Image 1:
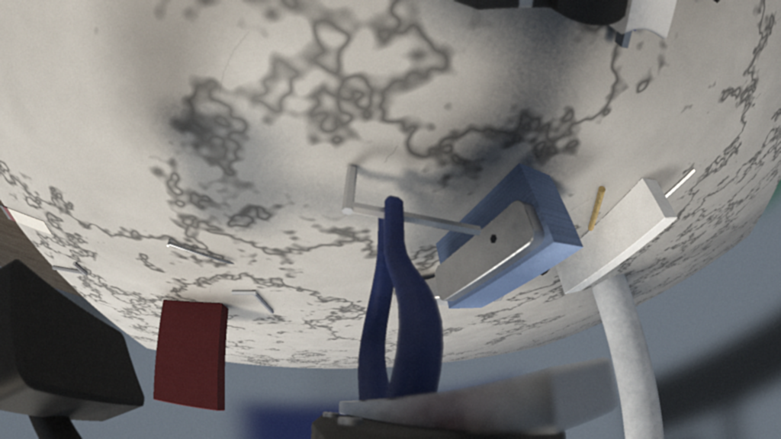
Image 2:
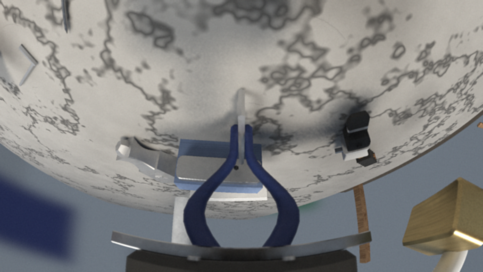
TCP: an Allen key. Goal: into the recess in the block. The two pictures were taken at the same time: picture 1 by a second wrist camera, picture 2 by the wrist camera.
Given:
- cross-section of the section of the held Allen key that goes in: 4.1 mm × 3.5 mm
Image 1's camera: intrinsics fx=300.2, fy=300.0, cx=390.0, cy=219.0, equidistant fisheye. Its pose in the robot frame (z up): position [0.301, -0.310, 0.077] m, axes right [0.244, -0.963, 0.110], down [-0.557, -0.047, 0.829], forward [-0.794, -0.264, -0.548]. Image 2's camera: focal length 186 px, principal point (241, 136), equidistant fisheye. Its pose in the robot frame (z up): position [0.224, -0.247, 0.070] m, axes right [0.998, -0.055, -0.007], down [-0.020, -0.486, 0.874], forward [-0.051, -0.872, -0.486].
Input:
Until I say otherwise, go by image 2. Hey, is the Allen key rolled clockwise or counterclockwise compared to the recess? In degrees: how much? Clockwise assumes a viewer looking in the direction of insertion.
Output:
Hard to tell from this view: probably between 9 deg clockwise and 25 deg counterclockwise. I'd look again from closer, or from another side.
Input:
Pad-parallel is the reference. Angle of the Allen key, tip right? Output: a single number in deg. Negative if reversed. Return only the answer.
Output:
0
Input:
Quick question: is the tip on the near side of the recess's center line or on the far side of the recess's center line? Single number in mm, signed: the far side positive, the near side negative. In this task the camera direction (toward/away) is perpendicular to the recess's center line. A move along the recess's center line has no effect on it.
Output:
1.3
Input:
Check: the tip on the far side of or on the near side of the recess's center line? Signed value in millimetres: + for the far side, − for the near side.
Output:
1.3
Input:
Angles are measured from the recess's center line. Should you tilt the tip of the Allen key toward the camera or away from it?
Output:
away
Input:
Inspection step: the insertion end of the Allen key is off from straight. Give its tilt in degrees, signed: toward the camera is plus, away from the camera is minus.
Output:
5°
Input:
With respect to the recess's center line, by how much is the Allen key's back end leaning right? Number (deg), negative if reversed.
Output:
-8
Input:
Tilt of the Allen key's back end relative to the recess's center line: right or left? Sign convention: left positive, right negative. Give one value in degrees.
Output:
8
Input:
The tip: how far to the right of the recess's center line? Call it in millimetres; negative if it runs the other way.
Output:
2.7
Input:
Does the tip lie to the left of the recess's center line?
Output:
no
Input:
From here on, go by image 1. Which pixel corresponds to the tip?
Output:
(479, 231)
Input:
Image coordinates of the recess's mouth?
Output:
(493, 238)
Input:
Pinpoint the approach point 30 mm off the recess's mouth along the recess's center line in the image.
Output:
(433, 229)
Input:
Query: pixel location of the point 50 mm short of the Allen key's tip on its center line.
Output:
(351, 207)
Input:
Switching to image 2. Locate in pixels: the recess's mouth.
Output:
(236, 167)
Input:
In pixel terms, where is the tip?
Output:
(241, 162)
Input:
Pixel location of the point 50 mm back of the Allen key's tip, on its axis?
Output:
(241, 116)
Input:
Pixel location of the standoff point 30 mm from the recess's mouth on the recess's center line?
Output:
(240, 152)
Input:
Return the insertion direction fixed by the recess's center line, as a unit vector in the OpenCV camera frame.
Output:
[-0.12, 0.48, 0.87]
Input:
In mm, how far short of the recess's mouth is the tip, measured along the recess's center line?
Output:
10.3 mm
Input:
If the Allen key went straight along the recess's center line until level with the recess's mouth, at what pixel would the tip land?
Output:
(239, 167)
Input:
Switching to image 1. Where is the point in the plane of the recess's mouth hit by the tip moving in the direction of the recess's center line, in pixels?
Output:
(497, 234)
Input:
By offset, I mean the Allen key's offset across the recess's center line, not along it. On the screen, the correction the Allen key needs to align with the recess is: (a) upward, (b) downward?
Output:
(b) downward
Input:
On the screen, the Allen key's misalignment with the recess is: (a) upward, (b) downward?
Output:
(a) upward
